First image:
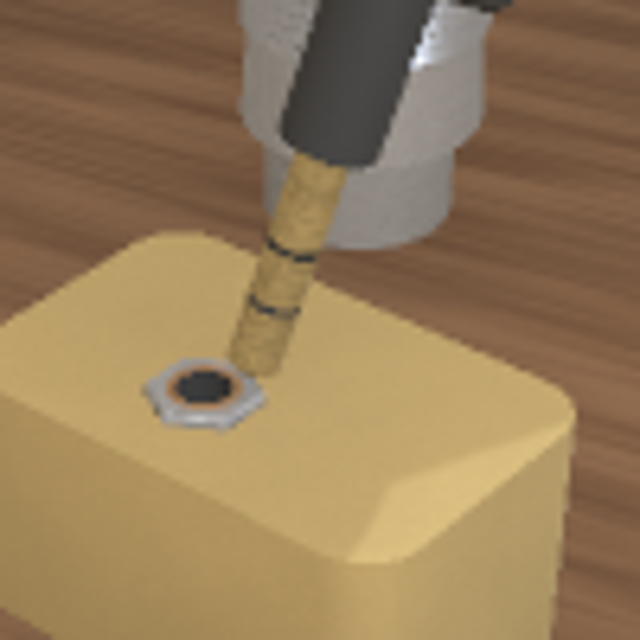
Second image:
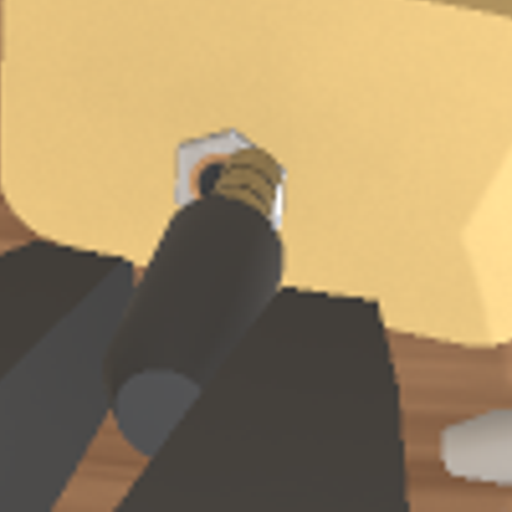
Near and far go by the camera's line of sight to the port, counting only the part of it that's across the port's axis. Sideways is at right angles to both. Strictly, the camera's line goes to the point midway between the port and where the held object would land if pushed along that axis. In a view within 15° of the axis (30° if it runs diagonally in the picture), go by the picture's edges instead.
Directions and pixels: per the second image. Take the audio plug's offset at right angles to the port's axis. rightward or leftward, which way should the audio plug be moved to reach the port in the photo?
leftward
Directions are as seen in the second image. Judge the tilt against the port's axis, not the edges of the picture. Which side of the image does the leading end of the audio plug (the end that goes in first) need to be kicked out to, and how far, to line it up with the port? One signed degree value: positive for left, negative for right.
-4°
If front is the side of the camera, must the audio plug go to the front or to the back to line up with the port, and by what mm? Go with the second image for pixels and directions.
To the back, 5 mm.
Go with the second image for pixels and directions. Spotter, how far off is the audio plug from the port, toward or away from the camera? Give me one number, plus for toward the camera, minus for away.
+5 mm
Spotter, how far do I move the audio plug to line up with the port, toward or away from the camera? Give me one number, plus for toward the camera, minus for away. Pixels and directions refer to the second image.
-5 mm
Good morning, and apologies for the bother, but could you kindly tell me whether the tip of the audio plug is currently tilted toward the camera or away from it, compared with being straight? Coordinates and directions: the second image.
Away
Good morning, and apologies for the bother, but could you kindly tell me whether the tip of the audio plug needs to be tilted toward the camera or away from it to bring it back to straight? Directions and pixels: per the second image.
Toward
